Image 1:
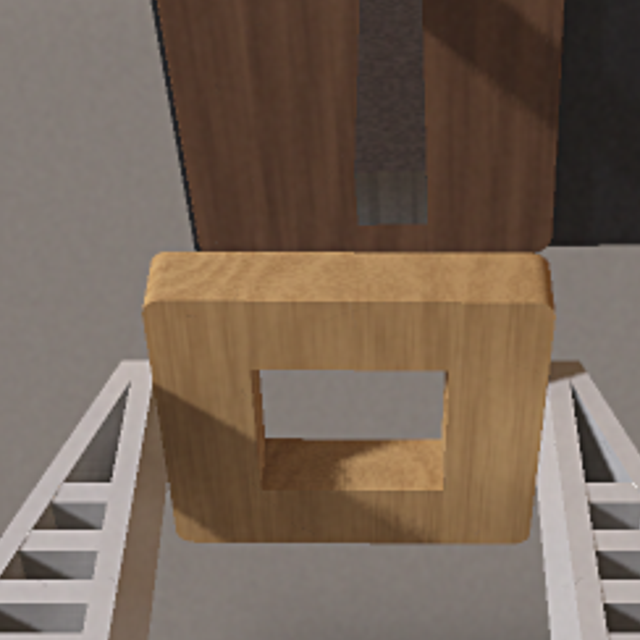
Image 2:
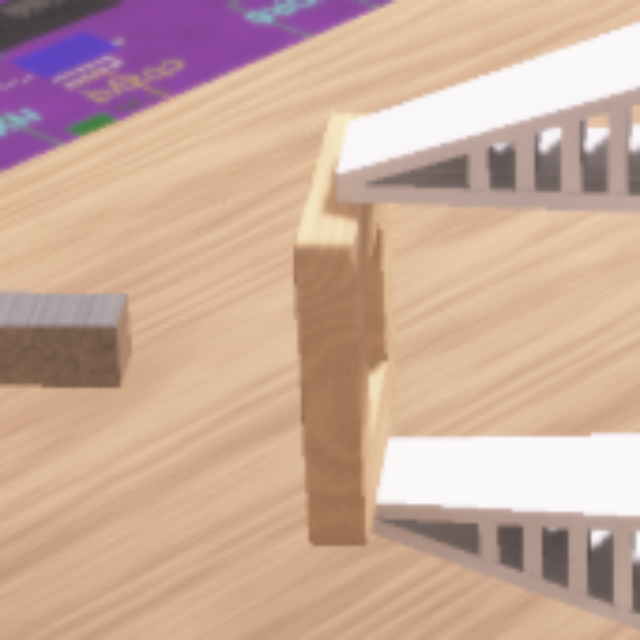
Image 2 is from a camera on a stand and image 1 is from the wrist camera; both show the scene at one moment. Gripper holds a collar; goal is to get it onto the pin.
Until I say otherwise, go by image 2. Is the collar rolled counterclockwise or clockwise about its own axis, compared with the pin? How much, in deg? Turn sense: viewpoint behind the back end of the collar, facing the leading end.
2.4° clockwise
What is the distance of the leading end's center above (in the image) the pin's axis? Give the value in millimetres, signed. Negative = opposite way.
+2.0
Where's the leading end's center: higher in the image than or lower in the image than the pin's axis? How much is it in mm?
2.0 mm higher
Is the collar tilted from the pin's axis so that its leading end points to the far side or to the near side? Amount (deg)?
0.0°
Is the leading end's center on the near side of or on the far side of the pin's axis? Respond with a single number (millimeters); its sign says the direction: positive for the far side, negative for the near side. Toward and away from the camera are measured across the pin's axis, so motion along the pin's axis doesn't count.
-5.0
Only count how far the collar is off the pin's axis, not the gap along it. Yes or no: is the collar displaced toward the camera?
Yes
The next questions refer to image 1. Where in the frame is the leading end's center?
(352, 381)
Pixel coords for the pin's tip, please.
(391, 198)
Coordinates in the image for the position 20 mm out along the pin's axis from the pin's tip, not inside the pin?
(391, 330)
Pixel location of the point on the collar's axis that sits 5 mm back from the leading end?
(351, 420)
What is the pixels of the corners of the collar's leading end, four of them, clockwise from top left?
(149, 249), (551, 251), (524, 493), (184, 491)
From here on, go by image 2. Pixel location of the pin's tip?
(124, 340)
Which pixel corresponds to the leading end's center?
(319, 324)
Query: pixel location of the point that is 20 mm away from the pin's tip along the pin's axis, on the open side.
(292, 341)
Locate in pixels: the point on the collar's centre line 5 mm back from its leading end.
(362, 324)
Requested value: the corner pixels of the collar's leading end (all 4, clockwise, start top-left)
(329, 110), (344, 393), (308, 551), (292, 246)
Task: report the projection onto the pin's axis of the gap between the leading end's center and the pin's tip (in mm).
23.8
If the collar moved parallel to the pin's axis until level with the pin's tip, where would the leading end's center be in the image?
(117, 323)
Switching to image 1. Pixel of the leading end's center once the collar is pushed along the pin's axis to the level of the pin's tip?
(356, 221)
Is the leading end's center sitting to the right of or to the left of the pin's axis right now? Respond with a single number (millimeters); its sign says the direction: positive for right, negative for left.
-4.0
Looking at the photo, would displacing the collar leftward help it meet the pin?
No
